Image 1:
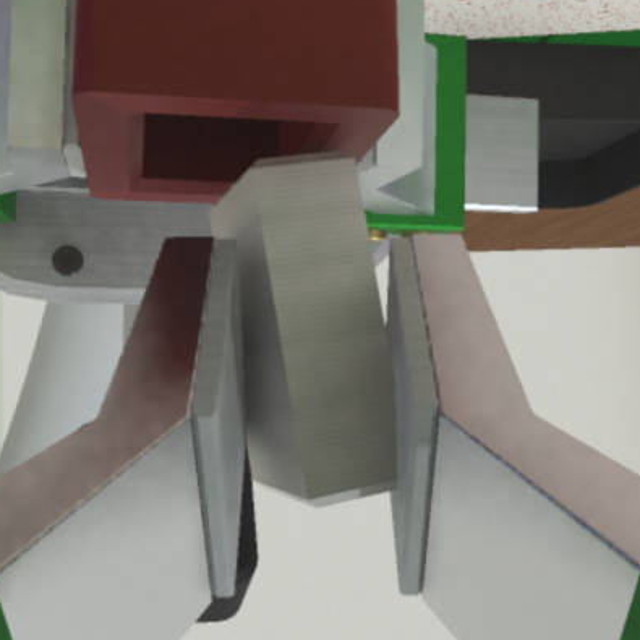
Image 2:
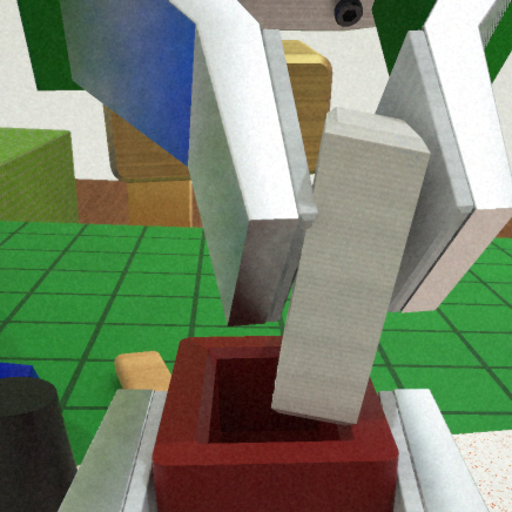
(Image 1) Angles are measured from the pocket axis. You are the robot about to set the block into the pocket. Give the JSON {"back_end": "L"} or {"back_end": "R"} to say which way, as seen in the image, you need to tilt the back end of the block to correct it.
{"back_end": "L"}

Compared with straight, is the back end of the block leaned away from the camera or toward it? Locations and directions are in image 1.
Away from the camera

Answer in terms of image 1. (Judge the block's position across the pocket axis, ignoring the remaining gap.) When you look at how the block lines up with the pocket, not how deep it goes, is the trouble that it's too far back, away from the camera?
Yes

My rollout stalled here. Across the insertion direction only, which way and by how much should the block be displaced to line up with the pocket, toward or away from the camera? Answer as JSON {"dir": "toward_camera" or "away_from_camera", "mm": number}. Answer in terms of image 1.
{"dir": "toward_camera", "mm": 2}

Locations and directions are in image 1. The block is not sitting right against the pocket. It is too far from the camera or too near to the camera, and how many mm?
Too far from the camera, by 2 mm.

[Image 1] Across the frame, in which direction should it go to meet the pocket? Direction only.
left
